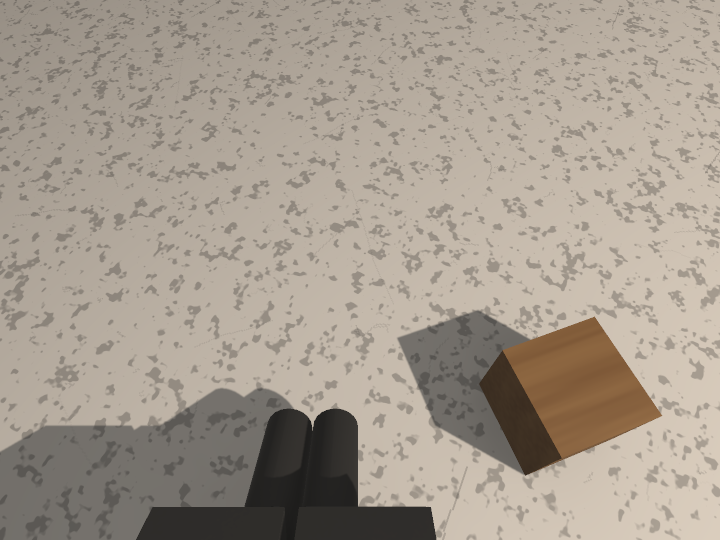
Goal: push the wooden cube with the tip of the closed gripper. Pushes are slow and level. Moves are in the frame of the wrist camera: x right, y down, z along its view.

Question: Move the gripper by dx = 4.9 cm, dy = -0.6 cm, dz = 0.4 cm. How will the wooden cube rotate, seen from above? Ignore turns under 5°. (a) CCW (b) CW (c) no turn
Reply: c

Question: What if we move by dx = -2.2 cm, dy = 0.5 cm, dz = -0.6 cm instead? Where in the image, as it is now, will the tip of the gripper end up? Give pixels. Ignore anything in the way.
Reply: [204, 464]

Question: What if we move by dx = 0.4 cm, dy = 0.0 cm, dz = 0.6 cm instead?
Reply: [331, 423]

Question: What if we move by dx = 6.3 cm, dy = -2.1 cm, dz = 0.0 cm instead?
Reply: [595, 336]
